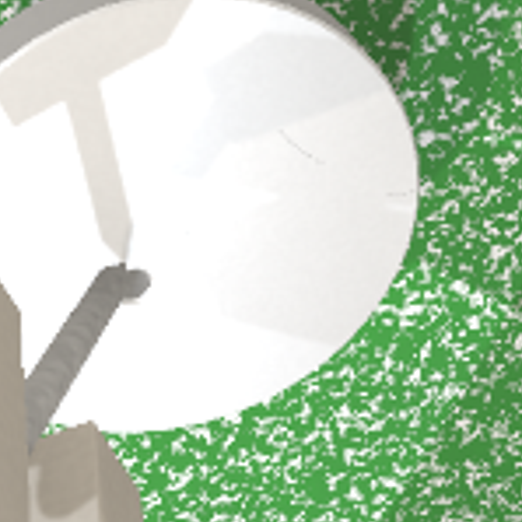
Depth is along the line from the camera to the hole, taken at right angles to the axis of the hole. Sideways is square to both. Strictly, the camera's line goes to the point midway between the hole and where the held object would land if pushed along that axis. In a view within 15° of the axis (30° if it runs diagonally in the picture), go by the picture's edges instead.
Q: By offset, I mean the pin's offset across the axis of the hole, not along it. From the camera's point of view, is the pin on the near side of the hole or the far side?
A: The near side.

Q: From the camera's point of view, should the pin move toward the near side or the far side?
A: Toward the far side.

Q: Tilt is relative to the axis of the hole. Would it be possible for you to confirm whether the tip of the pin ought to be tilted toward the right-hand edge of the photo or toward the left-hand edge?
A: It ought to be tilted toward the left-hand edge.

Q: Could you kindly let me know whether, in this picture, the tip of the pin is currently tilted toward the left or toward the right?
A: The tip is tilted toward the right.

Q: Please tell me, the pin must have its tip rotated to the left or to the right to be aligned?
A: To the left.

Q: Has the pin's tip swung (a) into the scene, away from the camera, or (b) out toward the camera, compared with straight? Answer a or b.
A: a

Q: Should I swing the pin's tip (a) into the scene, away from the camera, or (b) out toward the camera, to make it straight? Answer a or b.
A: b

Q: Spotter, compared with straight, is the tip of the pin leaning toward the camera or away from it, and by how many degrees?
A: Away from the camera, 23°
